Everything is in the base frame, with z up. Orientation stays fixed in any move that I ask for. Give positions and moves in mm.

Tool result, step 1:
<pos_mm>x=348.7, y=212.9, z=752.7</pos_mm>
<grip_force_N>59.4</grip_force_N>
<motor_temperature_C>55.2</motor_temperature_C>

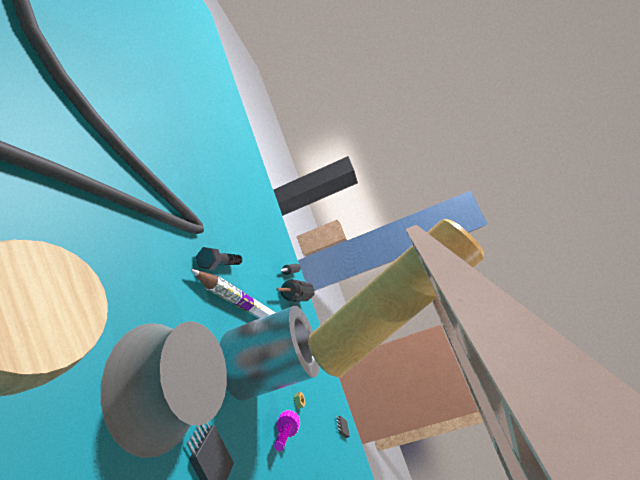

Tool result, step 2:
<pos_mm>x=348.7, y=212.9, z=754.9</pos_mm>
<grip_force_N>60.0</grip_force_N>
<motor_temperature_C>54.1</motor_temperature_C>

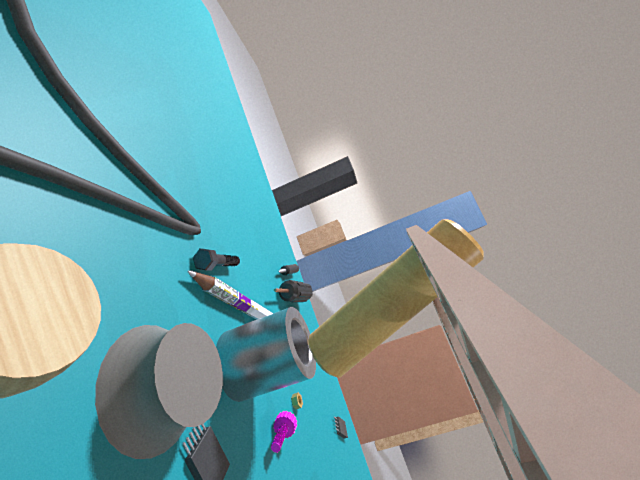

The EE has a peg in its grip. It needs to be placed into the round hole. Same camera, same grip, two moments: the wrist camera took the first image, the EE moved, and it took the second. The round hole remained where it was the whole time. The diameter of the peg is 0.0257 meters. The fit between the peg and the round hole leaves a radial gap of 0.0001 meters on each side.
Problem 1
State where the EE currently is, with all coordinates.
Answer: x=348.7, y=212.9, z=754.9
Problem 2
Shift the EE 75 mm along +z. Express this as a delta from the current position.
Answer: x=0.0, y=0.0, z=75.0
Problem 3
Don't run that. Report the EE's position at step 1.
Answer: x=348.7, y=212.9, z=752.7
